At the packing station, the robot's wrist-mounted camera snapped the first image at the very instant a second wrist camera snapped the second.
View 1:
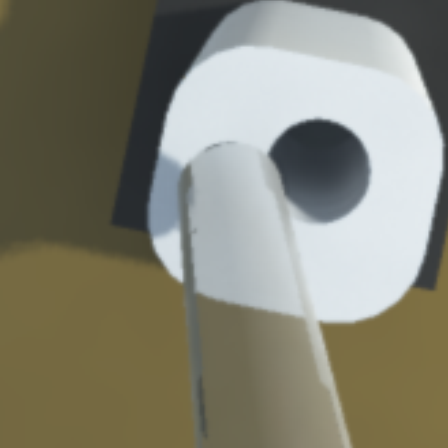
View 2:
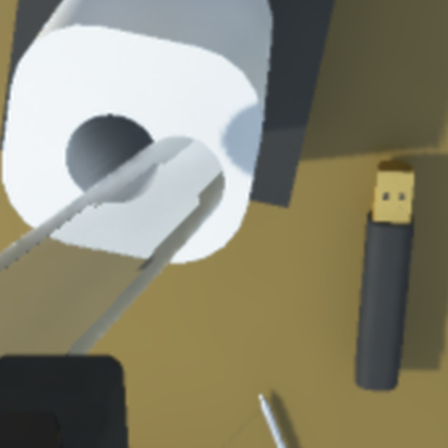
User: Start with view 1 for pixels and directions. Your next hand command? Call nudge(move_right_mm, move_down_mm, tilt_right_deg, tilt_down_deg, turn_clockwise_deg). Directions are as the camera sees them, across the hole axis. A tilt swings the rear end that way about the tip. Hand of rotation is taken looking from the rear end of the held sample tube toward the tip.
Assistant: nudge(11.6, -0.1, -8, -9, 0)
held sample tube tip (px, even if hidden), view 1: [229, 188]
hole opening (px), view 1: [317, 171]
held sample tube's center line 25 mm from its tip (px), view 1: [242, 271]
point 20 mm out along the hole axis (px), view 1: [316, 207]
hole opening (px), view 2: [112, 159]
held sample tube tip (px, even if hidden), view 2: [181, 180]
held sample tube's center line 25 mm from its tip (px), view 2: [139, 217]
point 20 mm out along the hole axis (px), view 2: [93, 206]
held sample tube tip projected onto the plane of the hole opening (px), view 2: [186, 159]
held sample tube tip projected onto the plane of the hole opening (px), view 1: [233, 172]
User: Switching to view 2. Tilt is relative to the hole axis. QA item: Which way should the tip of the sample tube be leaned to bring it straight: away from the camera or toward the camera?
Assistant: The tip should be leaned 6° toward the camera.
